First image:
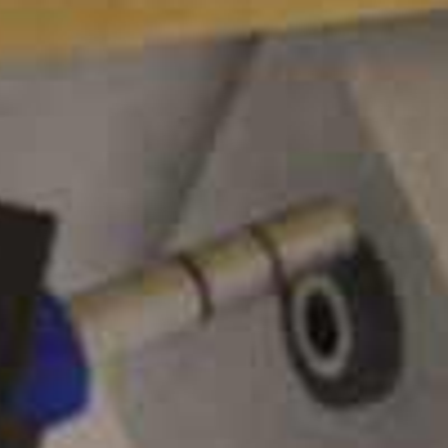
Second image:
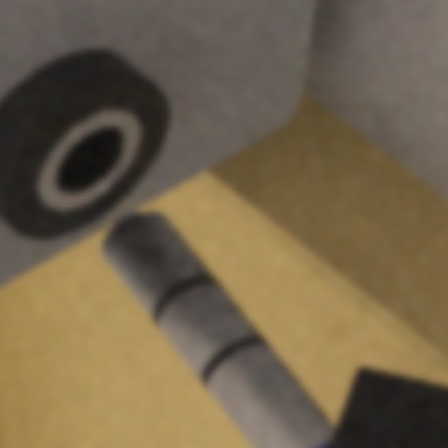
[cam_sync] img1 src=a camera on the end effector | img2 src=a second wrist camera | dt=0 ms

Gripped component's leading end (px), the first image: x=339, y=226
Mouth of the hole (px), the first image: x=321, y=324
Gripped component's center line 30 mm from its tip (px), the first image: x=48, y=347
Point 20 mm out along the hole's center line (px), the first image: x=122, y=364
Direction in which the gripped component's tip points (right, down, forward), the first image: [0.74, -0.30, 0.61]
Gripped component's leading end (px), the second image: x=129, y=229
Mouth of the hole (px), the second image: x=90, y=160
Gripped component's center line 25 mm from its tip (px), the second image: x=292, y=433
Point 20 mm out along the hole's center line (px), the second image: x=274, y=310
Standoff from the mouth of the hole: 0.6 mm
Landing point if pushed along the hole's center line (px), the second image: x=124, y=225
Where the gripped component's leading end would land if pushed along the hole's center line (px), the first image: x=345, y=225

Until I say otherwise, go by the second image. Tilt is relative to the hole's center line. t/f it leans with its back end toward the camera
true

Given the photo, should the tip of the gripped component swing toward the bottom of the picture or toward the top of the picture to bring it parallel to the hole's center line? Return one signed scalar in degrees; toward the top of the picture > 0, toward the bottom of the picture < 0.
-10

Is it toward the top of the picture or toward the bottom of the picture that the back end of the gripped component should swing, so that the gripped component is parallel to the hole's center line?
Up

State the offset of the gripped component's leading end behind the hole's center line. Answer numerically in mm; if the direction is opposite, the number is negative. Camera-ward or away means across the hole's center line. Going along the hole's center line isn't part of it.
11.2

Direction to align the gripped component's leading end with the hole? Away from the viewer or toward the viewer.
Toward

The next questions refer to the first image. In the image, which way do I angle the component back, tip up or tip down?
Tip down

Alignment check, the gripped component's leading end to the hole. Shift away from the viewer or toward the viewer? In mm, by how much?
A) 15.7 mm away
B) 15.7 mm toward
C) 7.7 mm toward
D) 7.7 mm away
D
